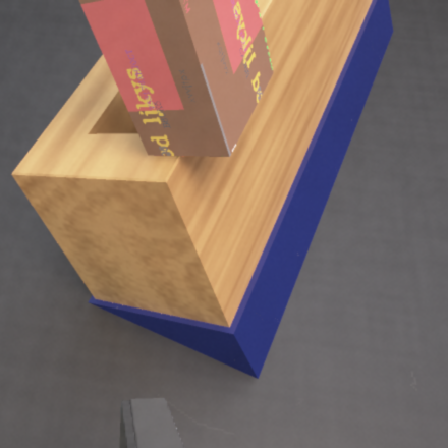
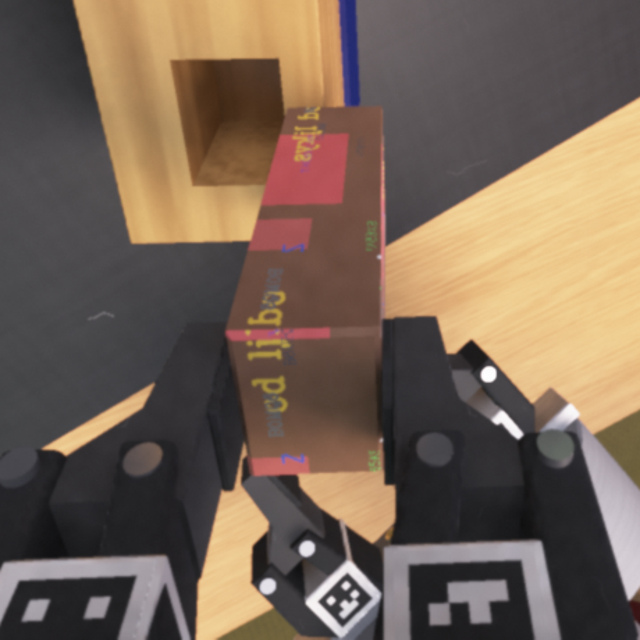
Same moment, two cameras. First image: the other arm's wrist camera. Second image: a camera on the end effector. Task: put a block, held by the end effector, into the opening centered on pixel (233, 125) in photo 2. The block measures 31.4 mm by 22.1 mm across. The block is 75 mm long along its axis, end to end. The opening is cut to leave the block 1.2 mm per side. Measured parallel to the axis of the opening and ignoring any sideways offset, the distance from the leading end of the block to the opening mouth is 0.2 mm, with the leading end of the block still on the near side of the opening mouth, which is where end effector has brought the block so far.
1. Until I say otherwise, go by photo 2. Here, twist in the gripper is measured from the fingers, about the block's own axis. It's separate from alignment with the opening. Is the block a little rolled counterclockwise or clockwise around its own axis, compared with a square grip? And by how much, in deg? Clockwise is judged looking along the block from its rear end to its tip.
0 deg
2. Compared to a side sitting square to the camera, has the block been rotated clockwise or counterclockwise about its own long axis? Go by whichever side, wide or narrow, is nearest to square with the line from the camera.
Counterclockwise
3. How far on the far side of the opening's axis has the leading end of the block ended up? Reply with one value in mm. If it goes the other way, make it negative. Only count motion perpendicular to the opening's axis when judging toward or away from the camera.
3
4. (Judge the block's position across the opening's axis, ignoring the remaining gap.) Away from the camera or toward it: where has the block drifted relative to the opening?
Away from it
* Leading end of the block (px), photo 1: (211, 116)
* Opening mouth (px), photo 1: (148, 95)
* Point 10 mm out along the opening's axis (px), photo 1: (136, 65)
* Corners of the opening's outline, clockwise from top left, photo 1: (137, 63), (209, 56), (161, 133), (87, 134)
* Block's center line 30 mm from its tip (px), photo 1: (176, 7)
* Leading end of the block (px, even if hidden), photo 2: (338, 162)
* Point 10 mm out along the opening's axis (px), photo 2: (225, 145)
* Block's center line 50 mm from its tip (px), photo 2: (323, 299)
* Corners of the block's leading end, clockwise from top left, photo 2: (292, 109), (378, 107), (381, 211), (302, 213)
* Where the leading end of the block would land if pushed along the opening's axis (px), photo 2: (338, 162)
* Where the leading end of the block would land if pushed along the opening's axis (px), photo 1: (212, 117)
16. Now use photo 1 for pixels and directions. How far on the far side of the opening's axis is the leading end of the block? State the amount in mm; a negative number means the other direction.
-23
